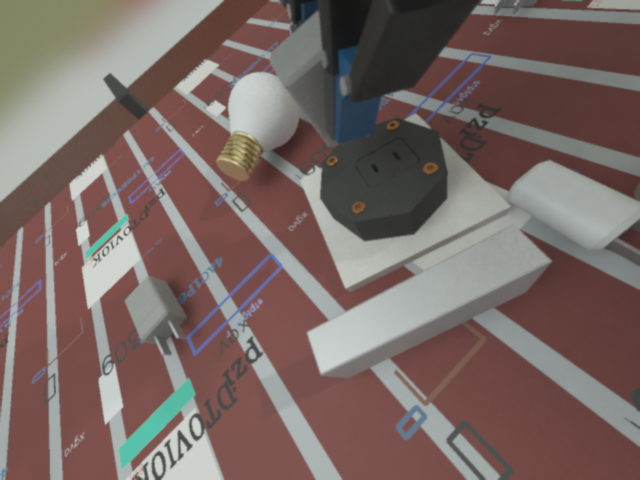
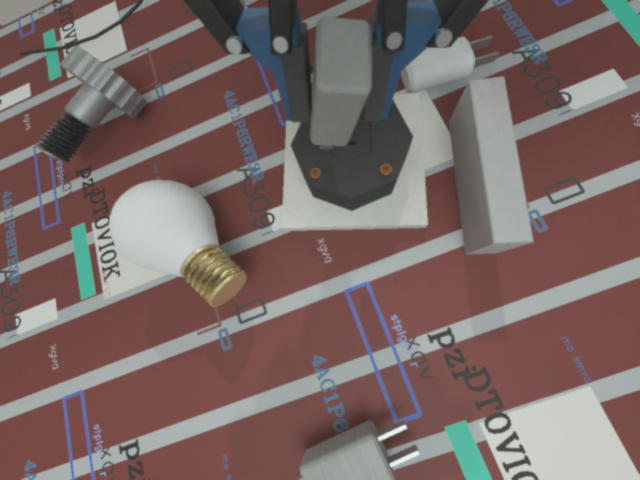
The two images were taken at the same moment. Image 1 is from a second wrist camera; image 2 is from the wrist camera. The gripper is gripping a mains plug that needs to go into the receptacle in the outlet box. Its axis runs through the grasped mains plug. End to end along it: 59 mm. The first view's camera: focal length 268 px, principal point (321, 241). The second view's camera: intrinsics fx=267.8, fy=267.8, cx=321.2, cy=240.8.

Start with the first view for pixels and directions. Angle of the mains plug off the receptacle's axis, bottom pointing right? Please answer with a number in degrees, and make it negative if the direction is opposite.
+4.4
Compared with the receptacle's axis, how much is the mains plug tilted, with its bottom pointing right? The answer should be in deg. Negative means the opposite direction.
+4.4
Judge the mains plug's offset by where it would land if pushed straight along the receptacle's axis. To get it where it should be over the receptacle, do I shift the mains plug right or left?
right
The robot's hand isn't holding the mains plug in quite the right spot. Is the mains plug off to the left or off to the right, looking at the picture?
It's off to the left.
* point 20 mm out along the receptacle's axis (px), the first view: (378, 133)
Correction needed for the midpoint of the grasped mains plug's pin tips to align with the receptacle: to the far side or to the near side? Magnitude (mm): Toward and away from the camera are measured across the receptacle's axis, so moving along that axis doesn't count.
10 mm to the near side
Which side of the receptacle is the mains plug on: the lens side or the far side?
the far side
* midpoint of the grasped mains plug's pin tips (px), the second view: (326, 136)
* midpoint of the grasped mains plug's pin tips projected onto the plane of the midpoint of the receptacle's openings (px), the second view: (328, 148)
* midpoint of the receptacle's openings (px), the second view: (350, 133)
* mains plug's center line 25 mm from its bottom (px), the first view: (339, 110)
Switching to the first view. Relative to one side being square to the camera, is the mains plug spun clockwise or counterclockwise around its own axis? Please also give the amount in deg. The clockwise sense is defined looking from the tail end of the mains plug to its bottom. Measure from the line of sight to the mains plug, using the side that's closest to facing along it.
3.1 deg counterclockwise
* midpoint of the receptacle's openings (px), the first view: (385, 162)
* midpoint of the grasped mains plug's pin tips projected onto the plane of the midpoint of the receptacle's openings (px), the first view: (361, 156)
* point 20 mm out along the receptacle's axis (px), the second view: (349, 110)
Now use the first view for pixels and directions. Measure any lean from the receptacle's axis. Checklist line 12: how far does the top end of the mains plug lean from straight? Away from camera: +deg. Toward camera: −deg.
-14.6°
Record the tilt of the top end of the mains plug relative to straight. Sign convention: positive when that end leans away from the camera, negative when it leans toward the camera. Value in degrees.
-14.6°
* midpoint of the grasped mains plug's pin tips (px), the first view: (355, 140)
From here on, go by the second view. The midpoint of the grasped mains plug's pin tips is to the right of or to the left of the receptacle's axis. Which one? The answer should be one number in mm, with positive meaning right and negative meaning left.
-14
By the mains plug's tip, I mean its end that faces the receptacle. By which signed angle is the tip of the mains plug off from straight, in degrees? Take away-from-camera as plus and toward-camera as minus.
+9.3°
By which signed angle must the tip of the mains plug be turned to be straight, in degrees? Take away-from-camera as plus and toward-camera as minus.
-9.3°
